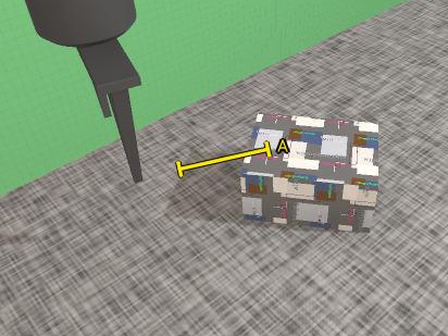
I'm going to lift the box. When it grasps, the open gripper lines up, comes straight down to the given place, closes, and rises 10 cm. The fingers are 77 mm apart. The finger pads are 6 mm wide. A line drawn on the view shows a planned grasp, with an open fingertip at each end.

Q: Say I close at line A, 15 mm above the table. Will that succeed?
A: No
